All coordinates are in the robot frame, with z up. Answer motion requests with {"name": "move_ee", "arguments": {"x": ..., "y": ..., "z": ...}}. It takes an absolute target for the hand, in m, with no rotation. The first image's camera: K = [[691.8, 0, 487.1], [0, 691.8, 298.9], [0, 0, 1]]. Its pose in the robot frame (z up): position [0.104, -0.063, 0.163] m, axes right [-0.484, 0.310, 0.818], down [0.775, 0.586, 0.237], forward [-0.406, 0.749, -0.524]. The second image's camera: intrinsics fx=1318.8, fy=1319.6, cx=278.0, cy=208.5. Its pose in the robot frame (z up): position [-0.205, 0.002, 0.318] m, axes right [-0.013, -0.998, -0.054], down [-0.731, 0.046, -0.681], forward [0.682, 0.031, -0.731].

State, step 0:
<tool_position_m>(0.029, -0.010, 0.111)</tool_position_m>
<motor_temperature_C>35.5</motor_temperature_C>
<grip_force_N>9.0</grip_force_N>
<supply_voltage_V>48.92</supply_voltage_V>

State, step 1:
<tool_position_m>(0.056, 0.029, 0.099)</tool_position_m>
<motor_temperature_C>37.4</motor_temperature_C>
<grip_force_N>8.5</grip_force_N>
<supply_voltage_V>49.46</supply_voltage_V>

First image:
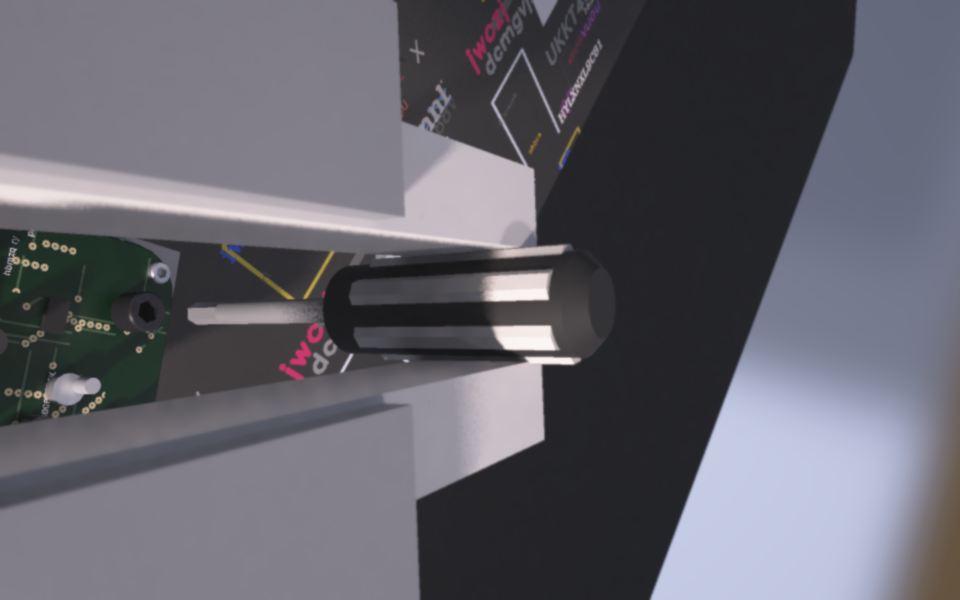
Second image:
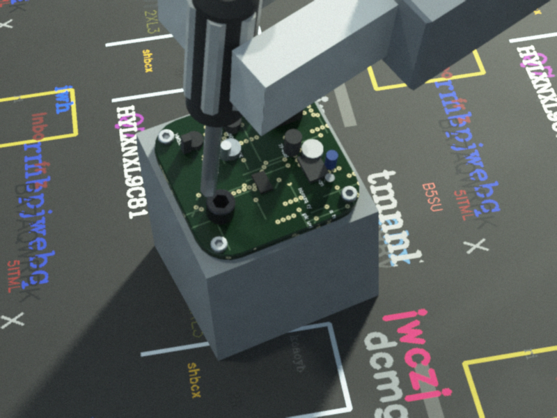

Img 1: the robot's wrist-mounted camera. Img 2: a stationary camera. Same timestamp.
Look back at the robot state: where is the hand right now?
(0.056, 0.029, 0.099)
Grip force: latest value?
8.5 N
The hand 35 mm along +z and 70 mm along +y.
{"name": "move_ee", "arguments": {"x": 0.056, "y": 0.099, "z": 0.134}}
